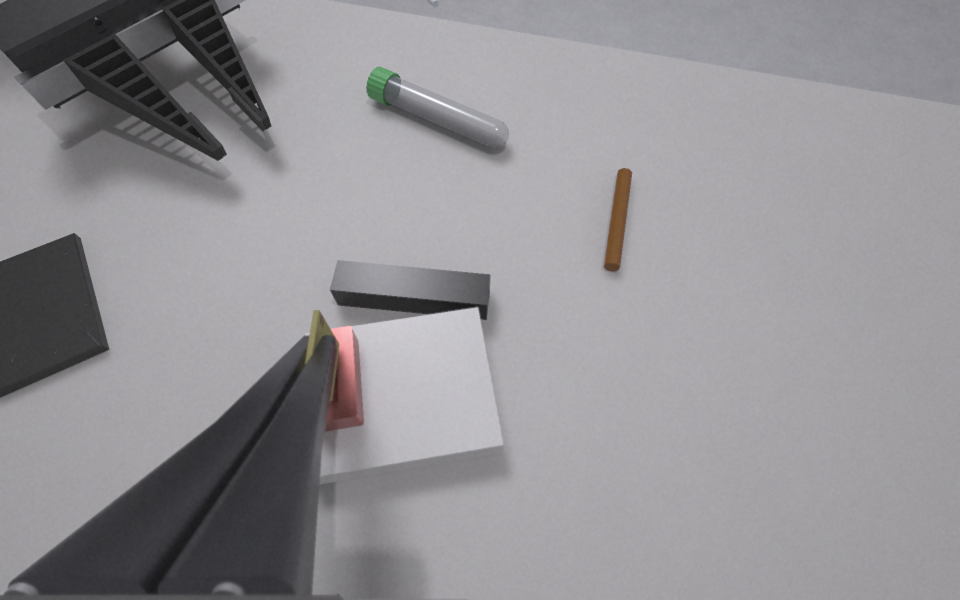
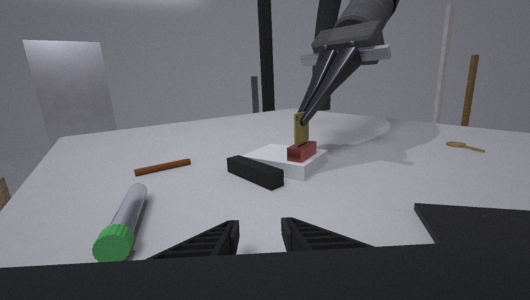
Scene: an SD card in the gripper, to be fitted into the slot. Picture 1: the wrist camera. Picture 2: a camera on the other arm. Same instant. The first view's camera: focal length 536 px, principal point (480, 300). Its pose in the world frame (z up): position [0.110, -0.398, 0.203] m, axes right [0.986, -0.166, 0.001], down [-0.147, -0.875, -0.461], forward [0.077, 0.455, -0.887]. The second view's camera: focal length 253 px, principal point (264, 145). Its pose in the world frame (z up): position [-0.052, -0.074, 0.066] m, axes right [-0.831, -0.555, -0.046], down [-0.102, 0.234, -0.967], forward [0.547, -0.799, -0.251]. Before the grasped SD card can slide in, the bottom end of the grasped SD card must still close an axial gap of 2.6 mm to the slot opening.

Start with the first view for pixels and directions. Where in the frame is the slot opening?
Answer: (332, 372)

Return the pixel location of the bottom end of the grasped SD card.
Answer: (333, 371)

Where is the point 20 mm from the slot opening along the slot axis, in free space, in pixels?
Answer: (319, 354)

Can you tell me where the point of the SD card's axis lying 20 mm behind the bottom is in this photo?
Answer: (320, 353)

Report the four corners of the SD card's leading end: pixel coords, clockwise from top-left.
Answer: (334, 344), (339, 344), (332, 401), (326, 401)

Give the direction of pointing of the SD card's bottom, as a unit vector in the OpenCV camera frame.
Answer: [0.00, 0.46, 0.89]

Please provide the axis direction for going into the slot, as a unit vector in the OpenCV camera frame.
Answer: [0.00, 0.46, 0.89]

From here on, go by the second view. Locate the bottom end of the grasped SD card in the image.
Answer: (301, 142)

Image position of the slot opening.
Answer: (302, 144)

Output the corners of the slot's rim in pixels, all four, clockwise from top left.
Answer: (295, 147), (305, 142), (308, 142), (298, 147)

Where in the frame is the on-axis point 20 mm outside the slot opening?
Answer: (301, 126)

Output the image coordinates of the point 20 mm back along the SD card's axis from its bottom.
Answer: (301, 123)

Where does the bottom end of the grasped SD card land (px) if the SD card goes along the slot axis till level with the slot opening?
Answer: (301, 144)

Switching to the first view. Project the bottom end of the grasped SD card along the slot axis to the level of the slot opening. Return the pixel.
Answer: (335, 374)

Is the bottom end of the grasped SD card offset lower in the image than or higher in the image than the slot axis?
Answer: Lower

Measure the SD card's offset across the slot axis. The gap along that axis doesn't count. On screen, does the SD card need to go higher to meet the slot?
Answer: Yes

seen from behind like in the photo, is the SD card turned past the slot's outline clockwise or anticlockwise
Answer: clockwise

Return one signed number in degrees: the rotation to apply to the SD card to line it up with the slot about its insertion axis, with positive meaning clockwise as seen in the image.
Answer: -9.5

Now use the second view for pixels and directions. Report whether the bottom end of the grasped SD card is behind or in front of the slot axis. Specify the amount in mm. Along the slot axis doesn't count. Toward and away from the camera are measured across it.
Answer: 1.1 mm behind

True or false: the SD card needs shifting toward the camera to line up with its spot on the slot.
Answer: True
